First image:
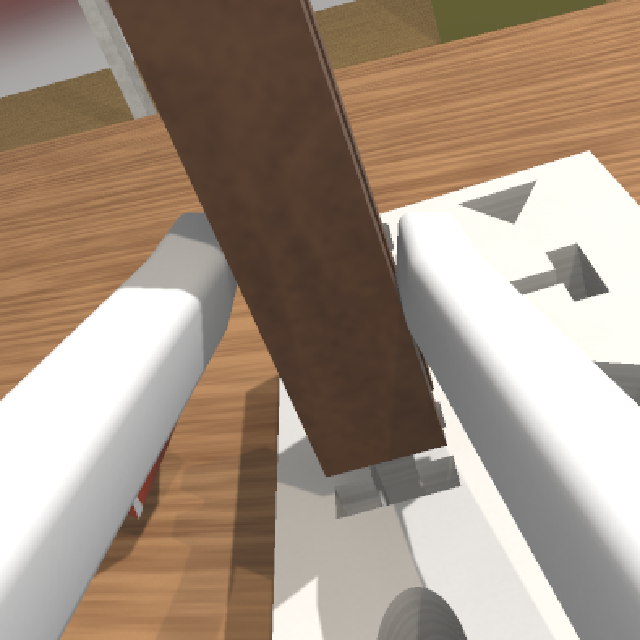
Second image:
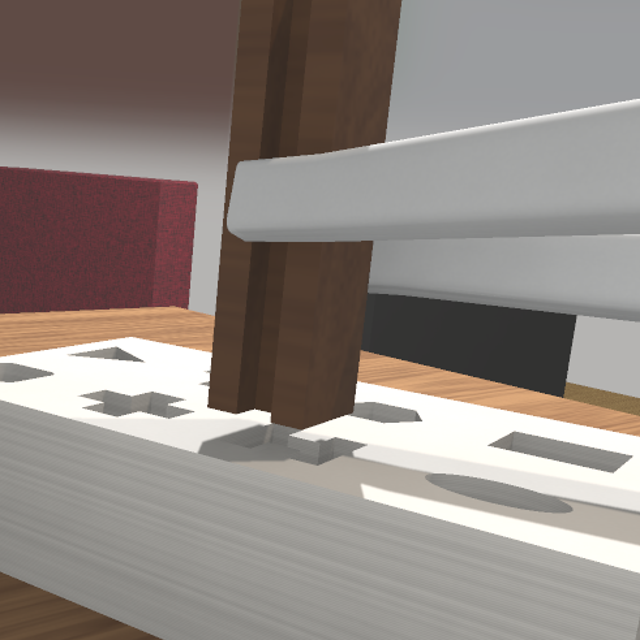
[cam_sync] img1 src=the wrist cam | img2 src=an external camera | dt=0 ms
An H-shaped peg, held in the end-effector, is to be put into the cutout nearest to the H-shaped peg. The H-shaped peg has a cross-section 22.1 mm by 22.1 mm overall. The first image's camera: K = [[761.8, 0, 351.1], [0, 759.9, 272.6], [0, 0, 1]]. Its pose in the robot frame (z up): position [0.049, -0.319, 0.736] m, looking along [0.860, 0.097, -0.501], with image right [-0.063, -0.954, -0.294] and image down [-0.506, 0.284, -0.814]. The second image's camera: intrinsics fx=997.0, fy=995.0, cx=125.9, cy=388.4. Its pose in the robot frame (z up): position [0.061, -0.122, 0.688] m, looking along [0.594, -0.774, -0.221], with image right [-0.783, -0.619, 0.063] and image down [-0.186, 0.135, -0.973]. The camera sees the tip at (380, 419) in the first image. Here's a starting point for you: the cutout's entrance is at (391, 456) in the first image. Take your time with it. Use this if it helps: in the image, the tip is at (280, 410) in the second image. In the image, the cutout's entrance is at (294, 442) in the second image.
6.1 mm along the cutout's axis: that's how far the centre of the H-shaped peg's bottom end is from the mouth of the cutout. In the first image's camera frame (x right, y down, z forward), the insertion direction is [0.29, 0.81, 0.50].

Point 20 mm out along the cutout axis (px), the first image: (360, 377)
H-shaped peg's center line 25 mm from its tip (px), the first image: (340, 314)
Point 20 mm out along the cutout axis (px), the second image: (304, 347)
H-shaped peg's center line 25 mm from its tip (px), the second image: (293, 290)
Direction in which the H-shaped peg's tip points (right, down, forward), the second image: [-0.06, 0.97, 0.22]
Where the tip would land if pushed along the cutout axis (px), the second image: (278, 438)
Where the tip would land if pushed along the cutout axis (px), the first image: (389, 442)

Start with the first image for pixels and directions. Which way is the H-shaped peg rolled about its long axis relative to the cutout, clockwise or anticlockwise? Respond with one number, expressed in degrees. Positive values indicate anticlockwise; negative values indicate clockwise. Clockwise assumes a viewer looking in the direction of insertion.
0

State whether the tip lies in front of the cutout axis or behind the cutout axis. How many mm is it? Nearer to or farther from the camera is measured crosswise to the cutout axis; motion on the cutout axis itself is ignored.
3.8 mm behind

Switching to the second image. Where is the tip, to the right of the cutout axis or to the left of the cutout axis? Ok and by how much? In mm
3.4 mm left
